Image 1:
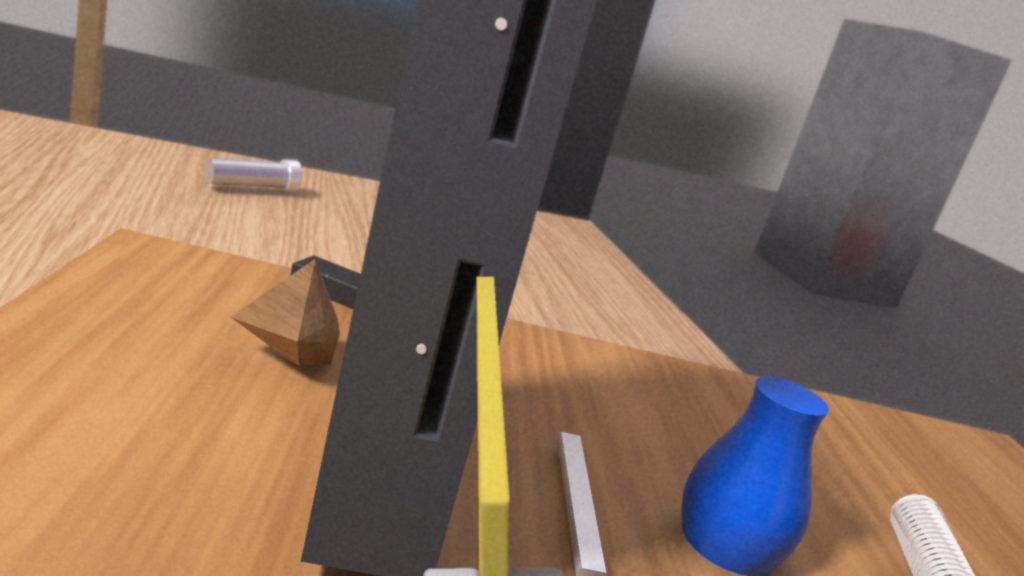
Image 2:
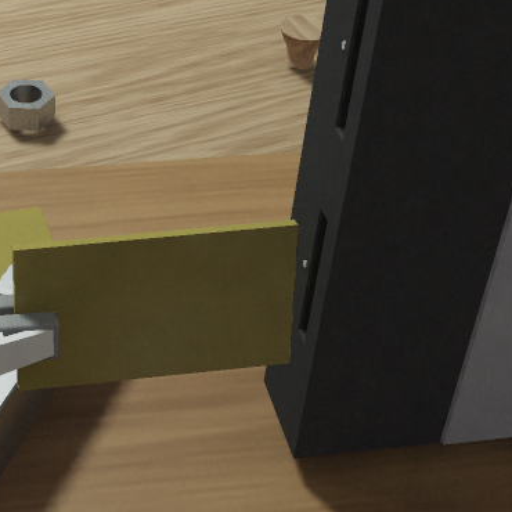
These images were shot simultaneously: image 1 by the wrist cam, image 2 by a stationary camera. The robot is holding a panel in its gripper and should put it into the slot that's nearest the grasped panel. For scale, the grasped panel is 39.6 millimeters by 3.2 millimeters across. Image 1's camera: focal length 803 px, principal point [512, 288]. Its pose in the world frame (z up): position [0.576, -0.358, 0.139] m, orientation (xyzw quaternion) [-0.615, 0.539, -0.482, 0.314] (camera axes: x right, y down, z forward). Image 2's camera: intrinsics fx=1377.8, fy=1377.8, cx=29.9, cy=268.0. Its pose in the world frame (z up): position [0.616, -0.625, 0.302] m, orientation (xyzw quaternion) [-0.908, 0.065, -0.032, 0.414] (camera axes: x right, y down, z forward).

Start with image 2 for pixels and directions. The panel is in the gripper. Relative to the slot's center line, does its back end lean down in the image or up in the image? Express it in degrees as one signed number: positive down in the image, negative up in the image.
0
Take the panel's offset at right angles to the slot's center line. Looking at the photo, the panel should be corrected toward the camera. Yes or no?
No
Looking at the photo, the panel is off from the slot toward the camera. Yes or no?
Yes
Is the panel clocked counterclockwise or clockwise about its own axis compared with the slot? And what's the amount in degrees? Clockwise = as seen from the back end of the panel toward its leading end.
Counterclockwise, 14°
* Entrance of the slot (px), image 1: [447, 354]
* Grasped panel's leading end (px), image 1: [485, 369]
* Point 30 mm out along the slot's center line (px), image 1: [443, 429]
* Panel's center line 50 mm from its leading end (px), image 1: [490, 529]
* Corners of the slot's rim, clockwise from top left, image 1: [460, 262], [481, 267], [436, 438], [416, 434]
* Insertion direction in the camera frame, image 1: [-0.05, -0.36, 0.93]
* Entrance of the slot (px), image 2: [312, 277]
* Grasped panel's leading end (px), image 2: [292, 292]
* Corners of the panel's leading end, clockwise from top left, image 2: [294, 219], [298, 224], [290, 363], [286, 357]
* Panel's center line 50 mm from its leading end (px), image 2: [98, 311]
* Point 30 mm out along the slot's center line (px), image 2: [199, 288]
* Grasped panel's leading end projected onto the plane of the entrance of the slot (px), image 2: [322, 290]
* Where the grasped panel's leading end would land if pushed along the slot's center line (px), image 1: [485, 352]
